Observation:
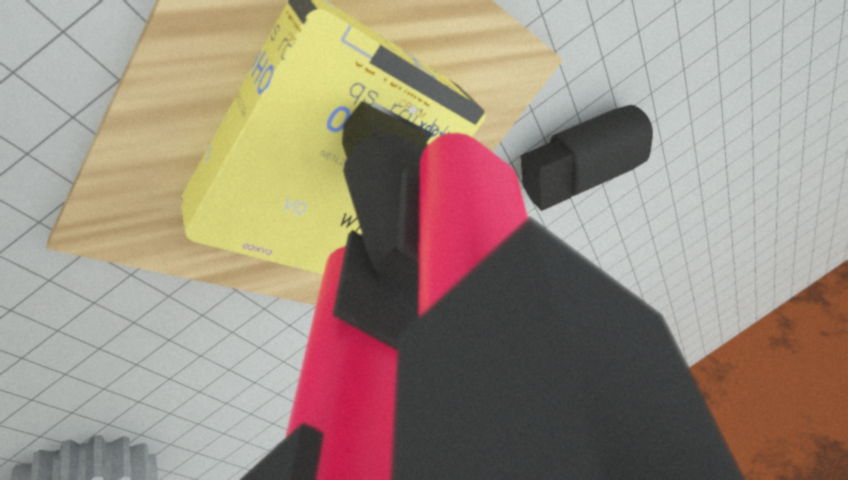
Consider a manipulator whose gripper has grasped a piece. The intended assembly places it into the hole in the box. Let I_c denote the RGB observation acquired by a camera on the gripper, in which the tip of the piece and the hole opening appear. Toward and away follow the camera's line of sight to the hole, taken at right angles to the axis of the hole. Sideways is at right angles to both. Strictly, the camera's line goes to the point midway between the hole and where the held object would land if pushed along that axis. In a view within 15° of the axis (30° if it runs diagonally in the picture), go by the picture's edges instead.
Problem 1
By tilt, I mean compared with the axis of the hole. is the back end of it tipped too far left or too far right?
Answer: left

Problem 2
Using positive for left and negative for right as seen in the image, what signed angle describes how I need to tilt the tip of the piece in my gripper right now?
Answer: 9°

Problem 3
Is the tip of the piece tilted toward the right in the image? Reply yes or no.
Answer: yes

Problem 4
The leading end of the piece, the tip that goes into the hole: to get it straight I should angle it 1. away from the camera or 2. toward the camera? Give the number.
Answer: 1

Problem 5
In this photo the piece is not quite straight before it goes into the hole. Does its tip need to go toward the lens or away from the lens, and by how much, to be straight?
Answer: Away from the lens, 4°

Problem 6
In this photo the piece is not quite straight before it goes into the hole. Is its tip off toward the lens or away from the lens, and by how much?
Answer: Toward the lens, 4°

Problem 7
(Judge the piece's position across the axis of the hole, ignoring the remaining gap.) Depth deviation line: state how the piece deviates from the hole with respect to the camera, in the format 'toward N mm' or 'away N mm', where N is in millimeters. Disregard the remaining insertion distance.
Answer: toward 5 mm

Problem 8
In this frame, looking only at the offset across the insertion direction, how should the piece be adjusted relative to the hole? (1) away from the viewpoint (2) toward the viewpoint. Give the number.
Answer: 1

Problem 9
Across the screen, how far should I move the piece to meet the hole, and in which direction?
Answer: 2 mm to the right

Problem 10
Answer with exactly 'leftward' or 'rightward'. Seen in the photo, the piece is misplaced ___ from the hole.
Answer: leftward
